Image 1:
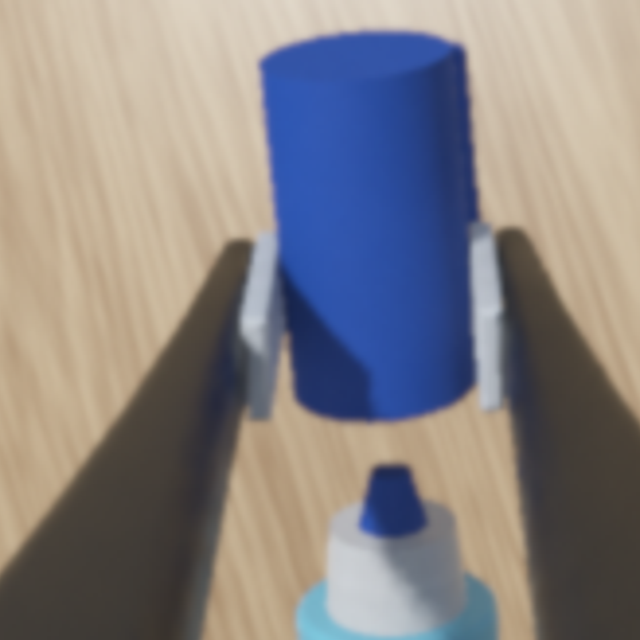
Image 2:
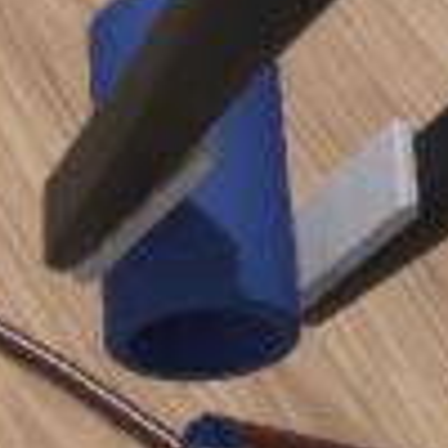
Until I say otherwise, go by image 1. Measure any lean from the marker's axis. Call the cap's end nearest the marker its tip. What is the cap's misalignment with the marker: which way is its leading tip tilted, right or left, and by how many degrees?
Right, 2 degrees
